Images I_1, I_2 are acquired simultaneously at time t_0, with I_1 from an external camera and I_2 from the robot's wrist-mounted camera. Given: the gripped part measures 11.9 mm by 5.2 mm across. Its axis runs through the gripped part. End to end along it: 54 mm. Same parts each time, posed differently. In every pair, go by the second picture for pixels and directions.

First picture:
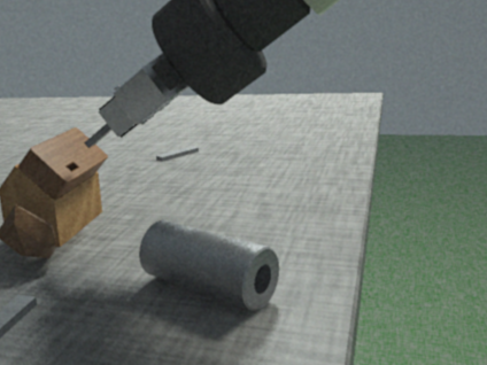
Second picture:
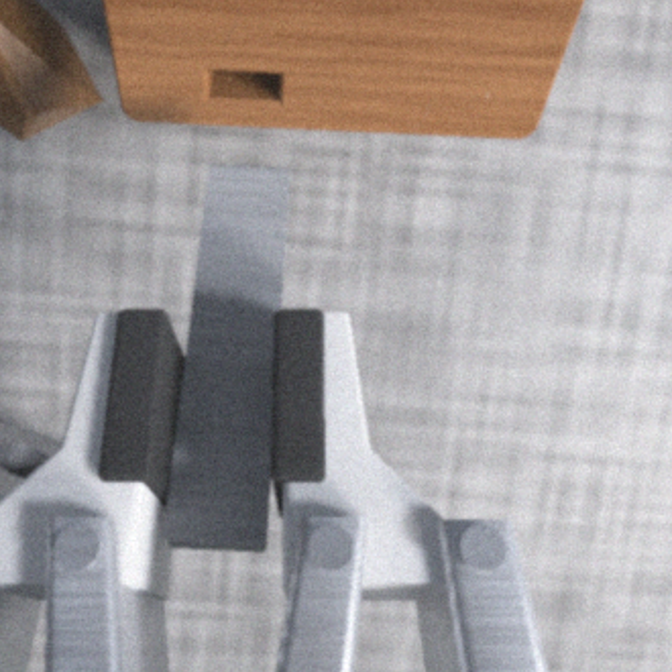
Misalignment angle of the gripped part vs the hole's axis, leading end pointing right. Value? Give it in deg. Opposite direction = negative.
1
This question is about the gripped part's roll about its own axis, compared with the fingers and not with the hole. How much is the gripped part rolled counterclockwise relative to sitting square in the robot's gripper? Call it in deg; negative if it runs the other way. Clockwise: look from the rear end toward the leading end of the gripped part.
-3
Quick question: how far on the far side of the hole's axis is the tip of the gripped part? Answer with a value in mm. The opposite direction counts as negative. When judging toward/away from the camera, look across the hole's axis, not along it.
-0.9
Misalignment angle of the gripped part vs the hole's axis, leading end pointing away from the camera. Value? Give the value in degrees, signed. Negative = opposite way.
-11
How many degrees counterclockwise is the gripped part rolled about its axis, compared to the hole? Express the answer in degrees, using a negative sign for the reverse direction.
0
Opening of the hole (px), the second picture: (243, 87)
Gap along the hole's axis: 22.4 mm

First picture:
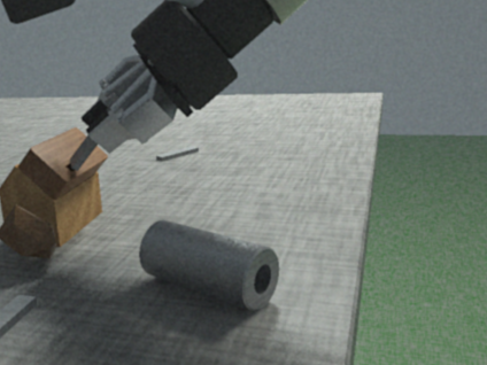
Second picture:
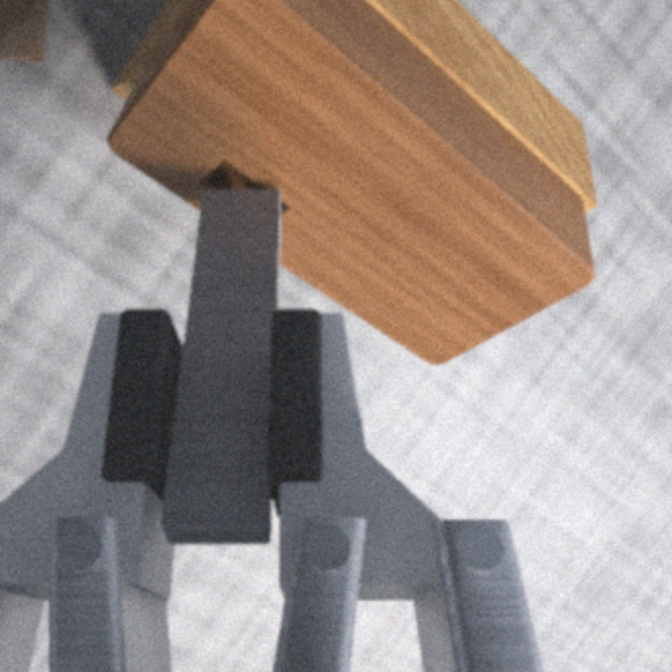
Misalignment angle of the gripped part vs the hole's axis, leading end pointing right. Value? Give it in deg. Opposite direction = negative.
-8
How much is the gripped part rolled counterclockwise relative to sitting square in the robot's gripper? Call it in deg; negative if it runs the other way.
0
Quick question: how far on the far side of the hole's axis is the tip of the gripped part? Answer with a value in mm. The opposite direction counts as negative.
0.0
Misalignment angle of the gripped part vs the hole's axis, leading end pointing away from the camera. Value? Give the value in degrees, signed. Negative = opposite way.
-2
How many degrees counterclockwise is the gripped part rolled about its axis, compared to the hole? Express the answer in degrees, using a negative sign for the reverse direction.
39
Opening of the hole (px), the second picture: (244, 195)
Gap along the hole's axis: 1.0 mm

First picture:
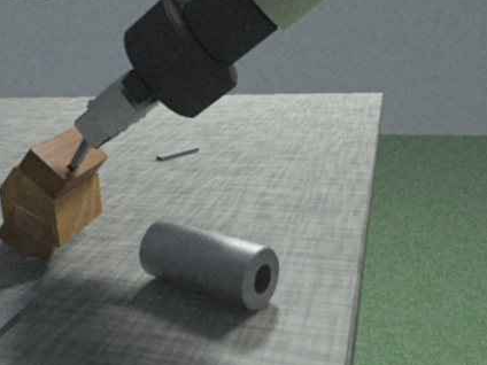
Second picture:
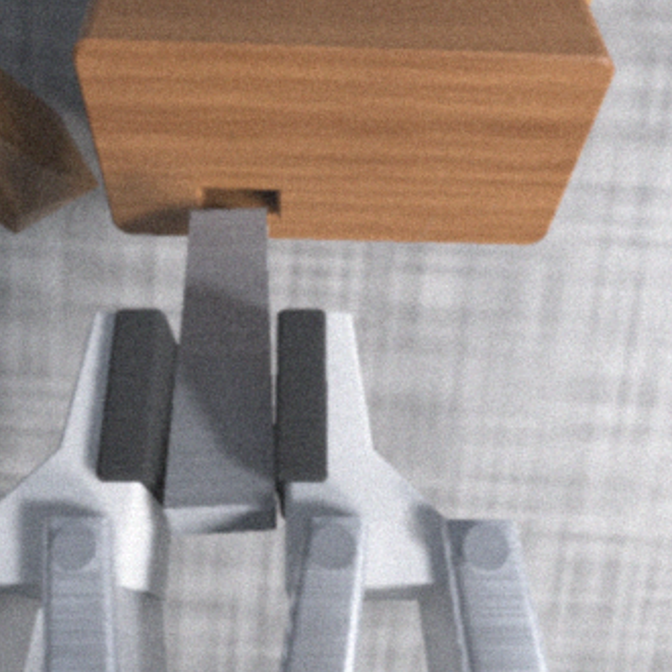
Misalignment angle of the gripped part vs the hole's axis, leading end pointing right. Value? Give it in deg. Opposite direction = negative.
-2
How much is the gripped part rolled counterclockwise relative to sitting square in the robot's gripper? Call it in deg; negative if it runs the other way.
0
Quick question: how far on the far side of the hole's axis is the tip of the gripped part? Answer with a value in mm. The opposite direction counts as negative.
0.9
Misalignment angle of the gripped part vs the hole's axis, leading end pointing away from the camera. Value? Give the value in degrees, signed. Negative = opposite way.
9
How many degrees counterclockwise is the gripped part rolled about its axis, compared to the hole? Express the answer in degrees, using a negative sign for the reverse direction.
2
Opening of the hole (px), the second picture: (239, 203)
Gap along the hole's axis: 3.2 mm
